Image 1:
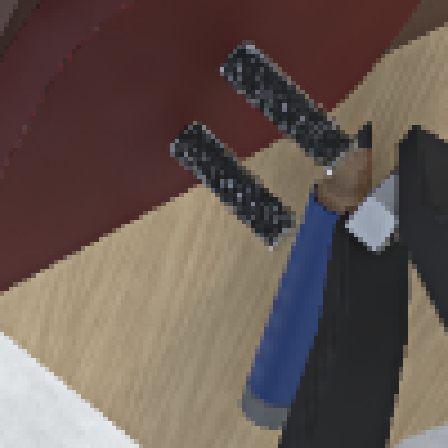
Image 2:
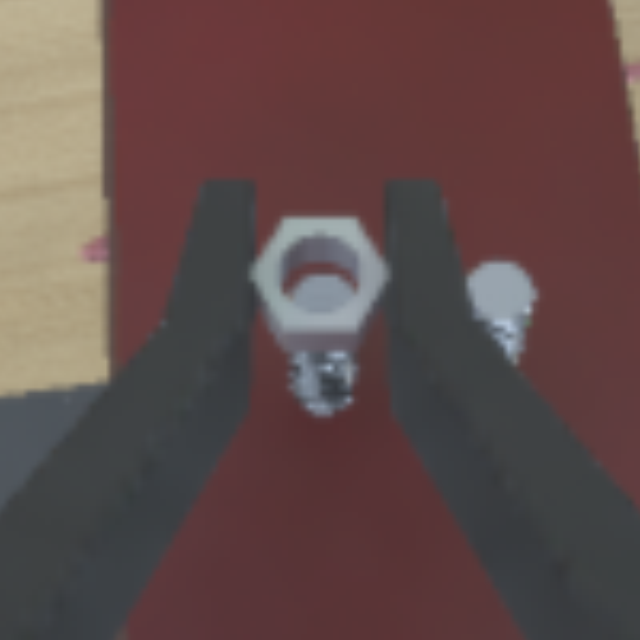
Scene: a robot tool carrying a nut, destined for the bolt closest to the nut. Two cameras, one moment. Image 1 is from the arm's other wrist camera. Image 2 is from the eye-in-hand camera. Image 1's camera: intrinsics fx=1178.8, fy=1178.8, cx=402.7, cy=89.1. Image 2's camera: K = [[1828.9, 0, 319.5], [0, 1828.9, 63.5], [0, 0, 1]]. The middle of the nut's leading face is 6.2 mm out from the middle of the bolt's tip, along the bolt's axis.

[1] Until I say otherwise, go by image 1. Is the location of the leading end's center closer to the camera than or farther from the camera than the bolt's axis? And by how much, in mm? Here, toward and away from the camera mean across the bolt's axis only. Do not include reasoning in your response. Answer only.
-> Closer, 2.1 mm
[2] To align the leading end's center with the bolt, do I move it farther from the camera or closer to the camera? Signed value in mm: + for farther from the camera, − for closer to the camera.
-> 2.1
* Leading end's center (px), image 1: (373, 196)
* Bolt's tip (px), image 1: (344, 160)
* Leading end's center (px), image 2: (319, 298)
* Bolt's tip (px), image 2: (324, 303)
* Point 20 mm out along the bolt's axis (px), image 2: (324, 199)
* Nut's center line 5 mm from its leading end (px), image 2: (320, 274)
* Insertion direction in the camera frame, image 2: [0.00, 0.50, 0.86]
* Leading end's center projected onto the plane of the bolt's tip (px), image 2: (319, 327)
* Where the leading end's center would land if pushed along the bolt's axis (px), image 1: (337, 162)
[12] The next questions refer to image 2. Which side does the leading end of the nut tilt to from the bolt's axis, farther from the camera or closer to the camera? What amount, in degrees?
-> 0 deg
